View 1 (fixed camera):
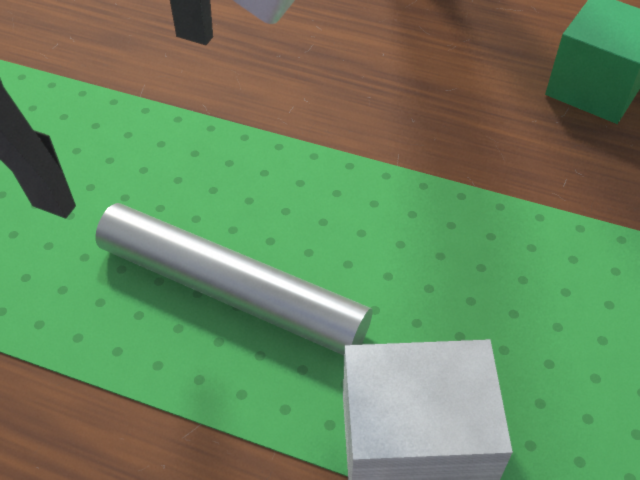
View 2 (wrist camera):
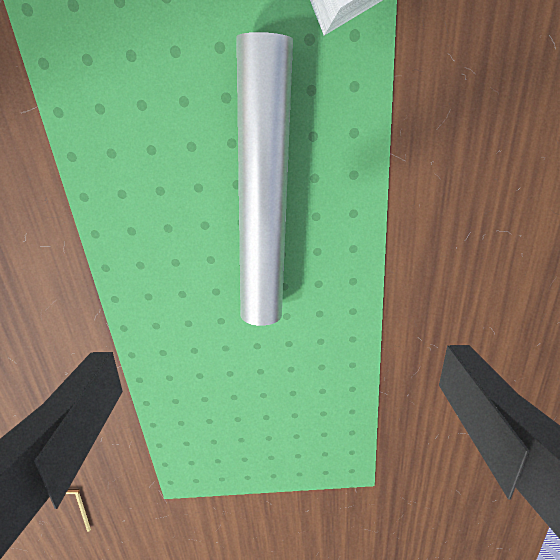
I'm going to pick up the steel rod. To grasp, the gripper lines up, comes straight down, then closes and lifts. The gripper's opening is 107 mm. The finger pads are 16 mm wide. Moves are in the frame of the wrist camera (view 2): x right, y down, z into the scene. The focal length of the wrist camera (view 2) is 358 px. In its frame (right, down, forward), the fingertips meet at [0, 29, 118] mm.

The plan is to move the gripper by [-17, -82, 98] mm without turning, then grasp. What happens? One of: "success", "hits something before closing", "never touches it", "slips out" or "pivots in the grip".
success

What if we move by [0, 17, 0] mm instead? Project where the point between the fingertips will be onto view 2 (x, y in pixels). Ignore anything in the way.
[280, 419]

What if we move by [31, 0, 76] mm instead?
[337, 334]

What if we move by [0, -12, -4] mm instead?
[280, 335]

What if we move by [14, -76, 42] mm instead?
[310, 174]

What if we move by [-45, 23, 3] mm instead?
[148, 436]

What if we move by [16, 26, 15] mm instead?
[324, 428]

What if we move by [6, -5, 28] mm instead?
[294, 340]
